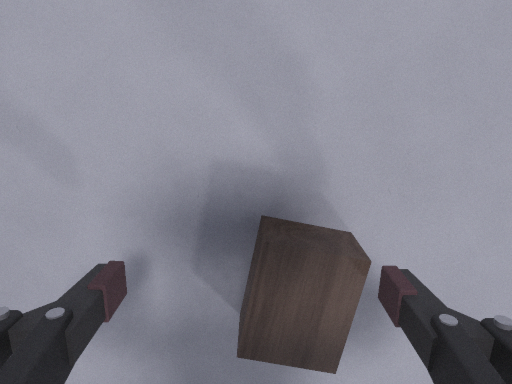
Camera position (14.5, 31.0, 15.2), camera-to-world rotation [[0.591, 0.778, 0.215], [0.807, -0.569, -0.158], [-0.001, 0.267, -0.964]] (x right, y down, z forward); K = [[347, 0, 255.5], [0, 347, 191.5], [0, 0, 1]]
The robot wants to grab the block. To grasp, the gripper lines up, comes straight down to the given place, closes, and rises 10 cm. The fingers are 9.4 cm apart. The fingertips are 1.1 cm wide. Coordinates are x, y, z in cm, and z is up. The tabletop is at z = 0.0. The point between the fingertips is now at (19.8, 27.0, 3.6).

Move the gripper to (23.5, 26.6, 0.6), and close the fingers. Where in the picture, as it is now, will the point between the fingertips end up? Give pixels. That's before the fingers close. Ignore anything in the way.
(294, 307)

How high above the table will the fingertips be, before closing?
0.6 cm

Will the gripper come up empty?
No

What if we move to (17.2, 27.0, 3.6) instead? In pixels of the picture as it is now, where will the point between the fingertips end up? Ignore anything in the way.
(209, 227)
